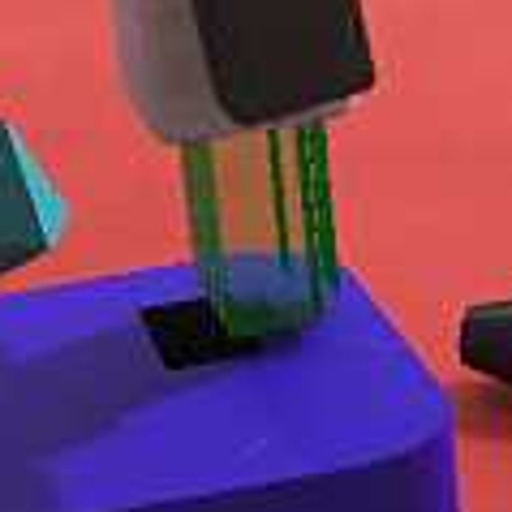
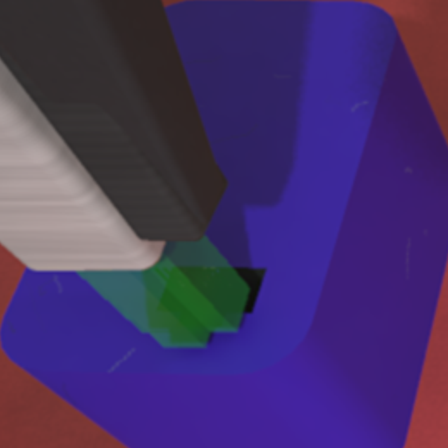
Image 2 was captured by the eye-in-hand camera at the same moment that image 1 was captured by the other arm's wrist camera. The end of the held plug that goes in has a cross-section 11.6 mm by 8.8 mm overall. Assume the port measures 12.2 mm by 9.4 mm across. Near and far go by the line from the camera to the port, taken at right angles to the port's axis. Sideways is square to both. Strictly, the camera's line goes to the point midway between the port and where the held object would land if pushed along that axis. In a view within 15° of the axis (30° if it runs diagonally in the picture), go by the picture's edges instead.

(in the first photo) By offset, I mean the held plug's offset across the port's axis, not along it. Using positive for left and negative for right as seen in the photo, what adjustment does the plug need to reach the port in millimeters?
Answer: +4.3 mm

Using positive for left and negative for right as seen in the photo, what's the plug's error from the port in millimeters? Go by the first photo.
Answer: -4.3 mm

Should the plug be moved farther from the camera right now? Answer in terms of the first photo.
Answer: No

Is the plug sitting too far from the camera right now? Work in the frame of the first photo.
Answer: Yes

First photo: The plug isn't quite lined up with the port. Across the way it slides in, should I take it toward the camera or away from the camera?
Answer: toward
